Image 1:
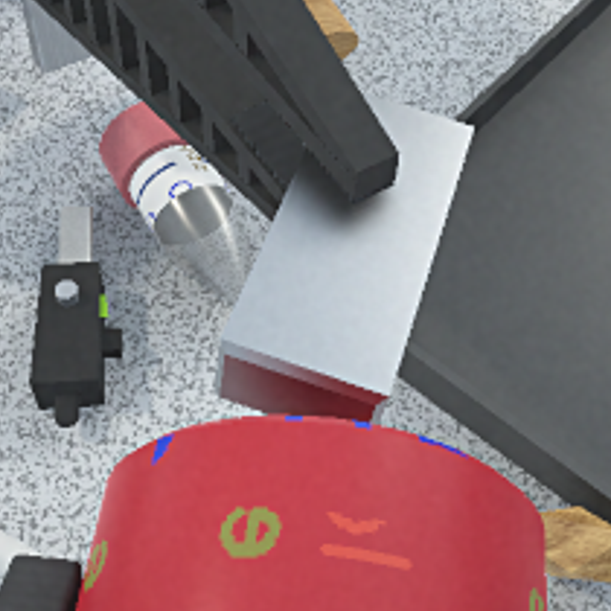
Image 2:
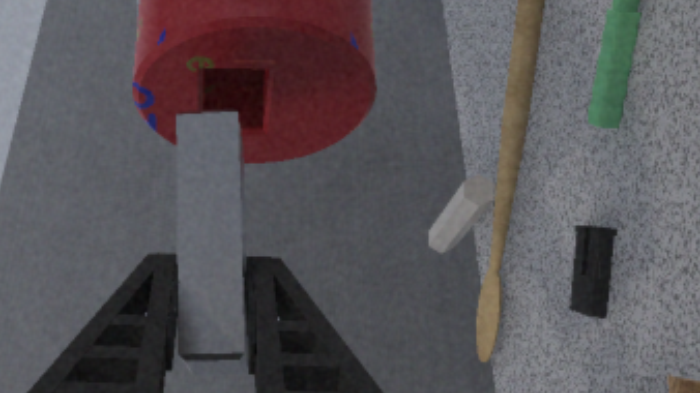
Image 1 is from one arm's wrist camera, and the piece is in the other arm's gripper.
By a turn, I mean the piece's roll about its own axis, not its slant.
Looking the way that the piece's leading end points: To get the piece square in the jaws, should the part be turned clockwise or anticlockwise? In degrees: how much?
Clockwise, 5°
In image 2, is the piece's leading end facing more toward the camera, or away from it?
Away
